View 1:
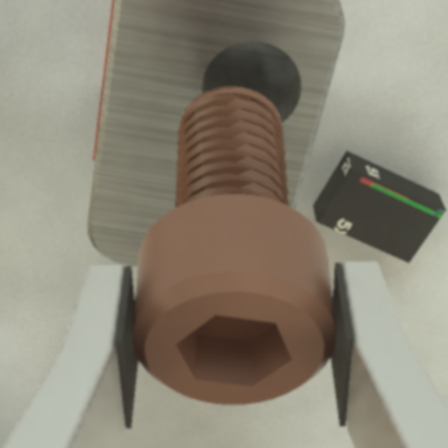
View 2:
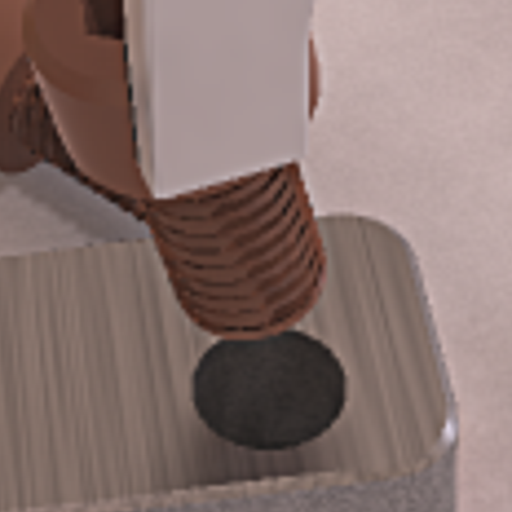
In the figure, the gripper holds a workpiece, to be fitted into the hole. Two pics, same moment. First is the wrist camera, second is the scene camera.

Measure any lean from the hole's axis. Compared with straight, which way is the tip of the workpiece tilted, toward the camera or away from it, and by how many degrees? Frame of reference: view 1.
Toward the camera, 10.0°

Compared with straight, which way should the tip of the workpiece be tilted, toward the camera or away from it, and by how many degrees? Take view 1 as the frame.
Away from the camera, 10.0°

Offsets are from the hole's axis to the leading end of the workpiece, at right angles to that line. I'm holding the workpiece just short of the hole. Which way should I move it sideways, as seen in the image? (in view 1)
Right.

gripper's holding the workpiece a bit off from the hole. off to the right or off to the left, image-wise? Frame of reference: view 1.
to the left
